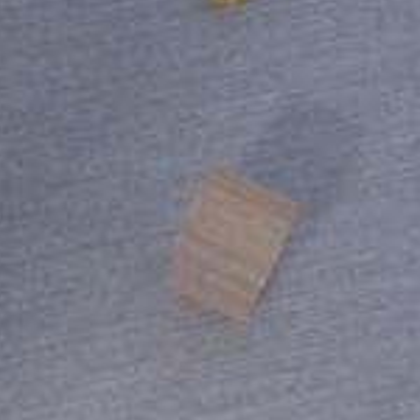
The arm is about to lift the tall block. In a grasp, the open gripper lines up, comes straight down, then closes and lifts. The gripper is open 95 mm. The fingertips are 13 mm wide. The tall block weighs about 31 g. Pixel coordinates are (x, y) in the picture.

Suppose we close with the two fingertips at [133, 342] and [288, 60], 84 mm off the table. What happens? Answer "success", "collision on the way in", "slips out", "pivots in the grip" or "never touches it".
never touches it
